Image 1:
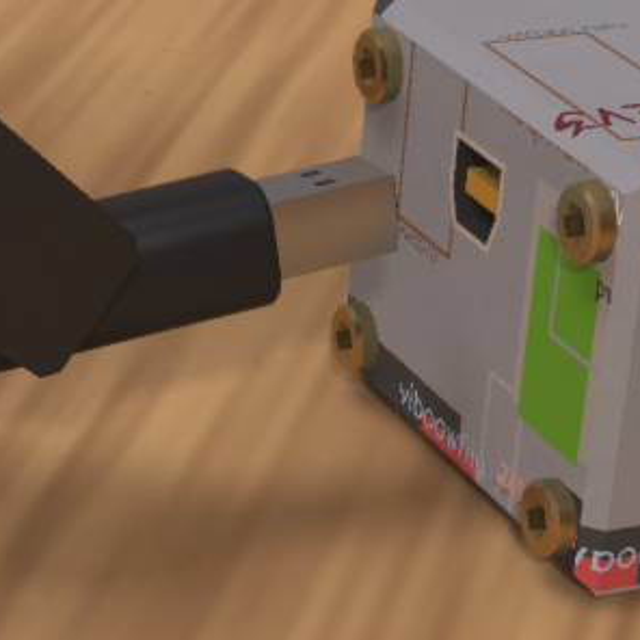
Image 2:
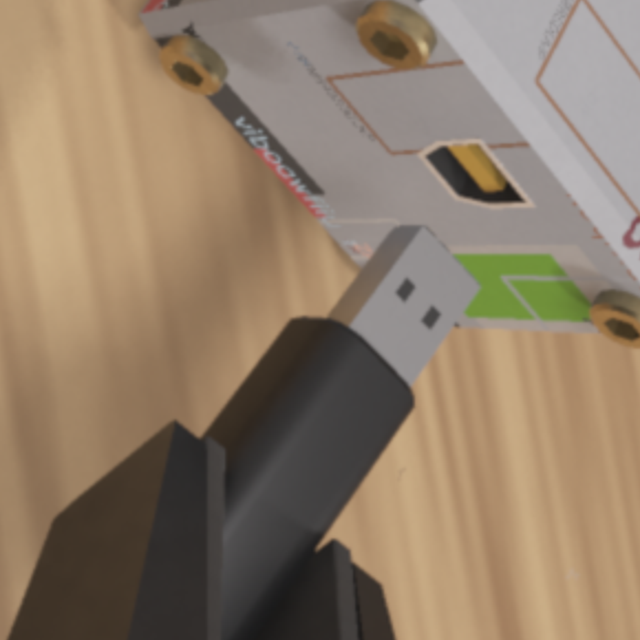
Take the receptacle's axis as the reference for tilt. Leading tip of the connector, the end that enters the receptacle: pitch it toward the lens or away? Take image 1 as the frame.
Away
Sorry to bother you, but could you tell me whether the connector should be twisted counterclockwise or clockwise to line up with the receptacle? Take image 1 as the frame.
Clockwise
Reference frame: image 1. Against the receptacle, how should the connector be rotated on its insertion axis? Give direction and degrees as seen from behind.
Clockwise 9°
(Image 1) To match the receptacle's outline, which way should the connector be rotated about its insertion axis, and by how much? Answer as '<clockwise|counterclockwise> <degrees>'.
clockwise 9
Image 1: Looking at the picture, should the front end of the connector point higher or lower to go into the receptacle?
lower
